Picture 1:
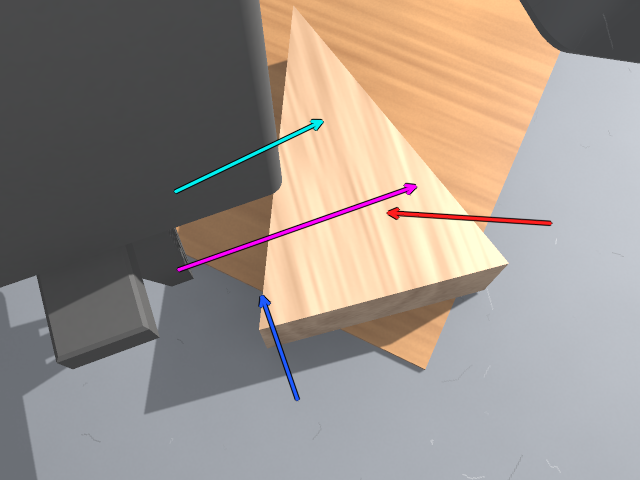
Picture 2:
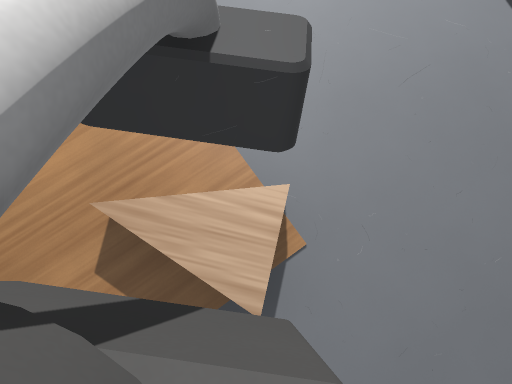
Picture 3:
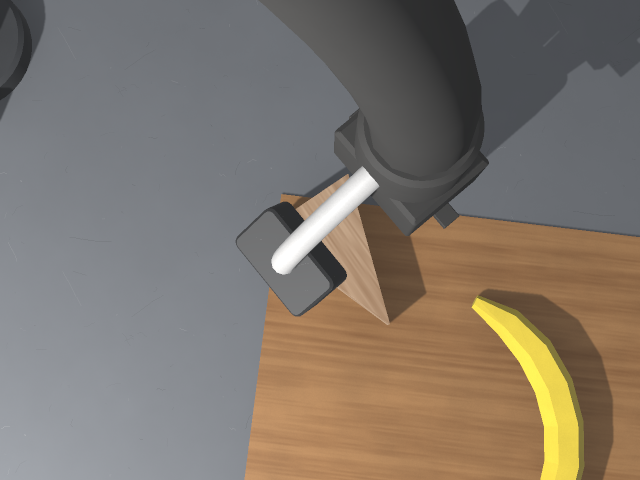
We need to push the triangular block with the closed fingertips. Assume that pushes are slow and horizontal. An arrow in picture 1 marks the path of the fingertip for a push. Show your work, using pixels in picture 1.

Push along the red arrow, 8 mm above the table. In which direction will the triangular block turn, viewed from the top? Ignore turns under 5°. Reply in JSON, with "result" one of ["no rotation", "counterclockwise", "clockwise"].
Center of mass: (349, 205)
Path: (550, 223) to (389, 212)
The line of the push goes through the center of mass.
The fingertip meets that side 38° from head-on, so it slides along it, and the force ends up left of the center of mass.
That turns it clockwise.
Answer: {"result": "clockwise"}
